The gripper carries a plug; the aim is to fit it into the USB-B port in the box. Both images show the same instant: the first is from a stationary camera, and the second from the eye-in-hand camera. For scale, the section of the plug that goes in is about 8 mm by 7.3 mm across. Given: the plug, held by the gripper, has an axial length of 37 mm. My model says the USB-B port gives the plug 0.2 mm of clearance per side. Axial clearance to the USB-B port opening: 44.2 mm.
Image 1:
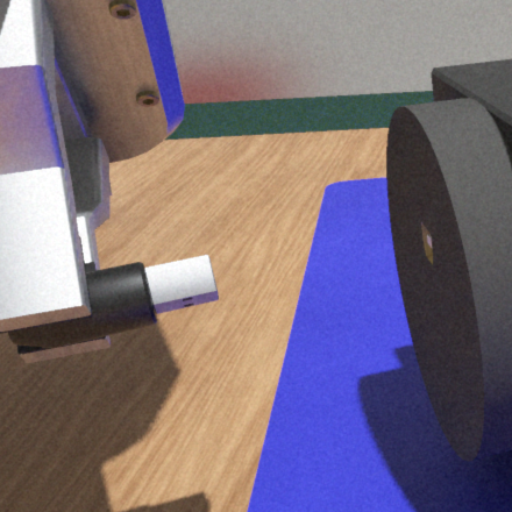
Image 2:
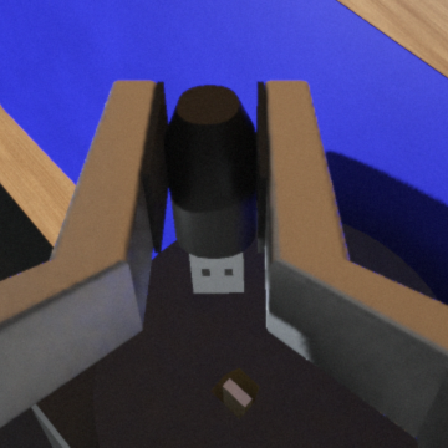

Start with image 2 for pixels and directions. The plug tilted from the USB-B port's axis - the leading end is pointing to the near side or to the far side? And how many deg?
2.8° to the near side

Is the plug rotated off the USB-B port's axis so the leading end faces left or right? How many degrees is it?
0.8° right

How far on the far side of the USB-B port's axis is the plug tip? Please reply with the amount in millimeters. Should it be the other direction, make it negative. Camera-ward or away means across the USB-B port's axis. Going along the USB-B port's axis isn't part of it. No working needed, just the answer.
0.3

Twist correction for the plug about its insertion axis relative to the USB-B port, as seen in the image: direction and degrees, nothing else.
clockwise 42.2°

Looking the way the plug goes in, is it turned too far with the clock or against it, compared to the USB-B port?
Against it
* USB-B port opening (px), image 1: (427, 244)
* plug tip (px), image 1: (214, 278)
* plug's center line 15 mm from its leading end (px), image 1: (133, 296)
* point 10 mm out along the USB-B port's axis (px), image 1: (382, 252)
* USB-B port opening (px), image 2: (237, 390)
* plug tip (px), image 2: (219, 273)
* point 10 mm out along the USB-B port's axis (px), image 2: (236, 369)
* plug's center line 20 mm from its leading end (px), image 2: (213, 191)
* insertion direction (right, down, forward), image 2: [0.00, 0.77, 0.64]
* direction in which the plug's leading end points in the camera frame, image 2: [0.02, 0.80, 0.61]
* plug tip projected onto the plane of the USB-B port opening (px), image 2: (225, 389)
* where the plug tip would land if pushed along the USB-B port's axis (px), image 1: (429, 240)
